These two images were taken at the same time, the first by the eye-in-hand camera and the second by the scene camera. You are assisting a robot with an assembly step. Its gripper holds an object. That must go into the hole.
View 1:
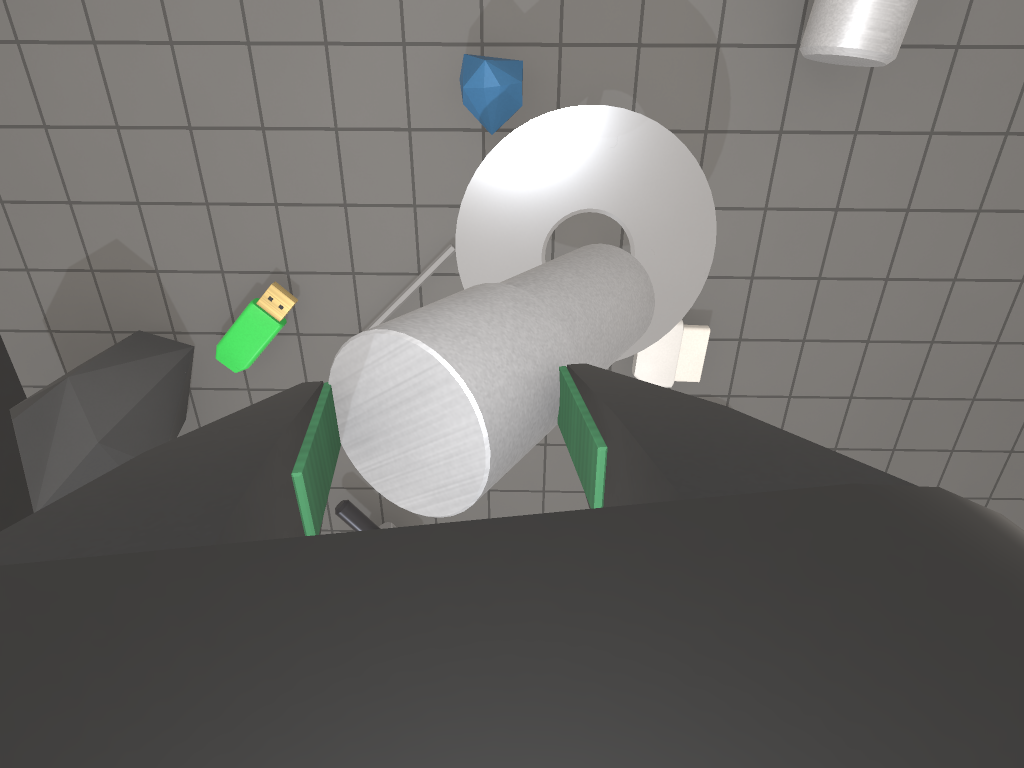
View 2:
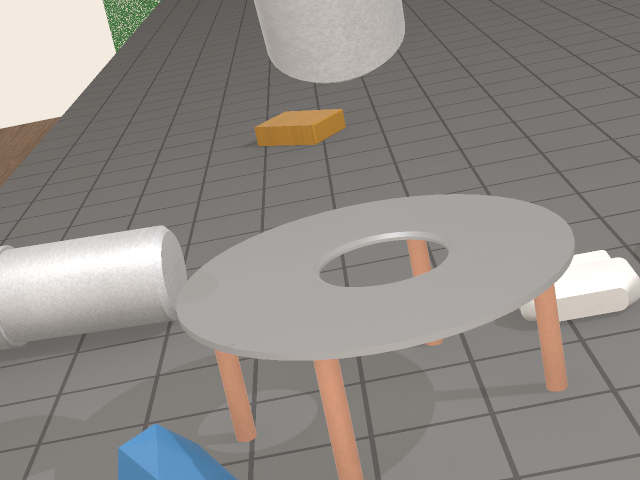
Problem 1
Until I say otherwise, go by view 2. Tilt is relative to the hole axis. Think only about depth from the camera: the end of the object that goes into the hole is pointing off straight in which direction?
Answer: Away from the camera
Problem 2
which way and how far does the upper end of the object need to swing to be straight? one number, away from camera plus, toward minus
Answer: +29°
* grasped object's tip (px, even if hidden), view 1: (603, 297)
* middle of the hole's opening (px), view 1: (588, 256)
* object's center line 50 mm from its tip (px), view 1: (509, 358)
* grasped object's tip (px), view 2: (337, 43)
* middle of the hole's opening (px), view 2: (382, 257)
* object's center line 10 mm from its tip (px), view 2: (329, 4)
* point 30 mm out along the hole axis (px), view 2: (358, 130)
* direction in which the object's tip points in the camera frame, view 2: [0.17, 0.65, 0.74]
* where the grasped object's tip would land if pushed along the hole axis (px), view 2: (378, 260)
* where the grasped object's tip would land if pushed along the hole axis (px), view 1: (585, 253)
